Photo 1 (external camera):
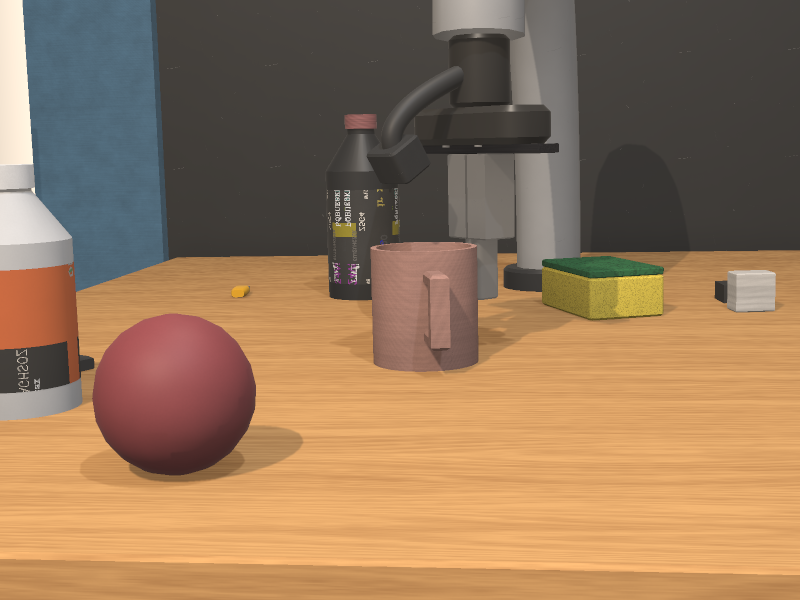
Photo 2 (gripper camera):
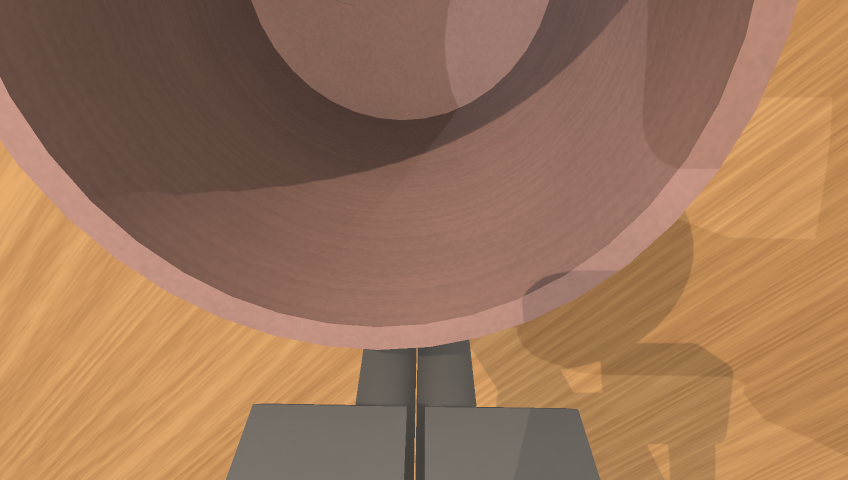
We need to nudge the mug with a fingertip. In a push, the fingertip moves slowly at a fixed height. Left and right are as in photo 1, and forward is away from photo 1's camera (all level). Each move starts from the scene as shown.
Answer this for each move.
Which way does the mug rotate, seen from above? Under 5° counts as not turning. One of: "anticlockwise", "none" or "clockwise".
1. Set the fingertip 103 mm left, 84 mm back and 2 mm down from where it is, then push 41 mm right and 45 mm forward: clockwise
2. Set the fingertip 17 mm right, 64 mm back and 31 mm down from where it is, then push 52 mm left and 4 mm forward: clockwise
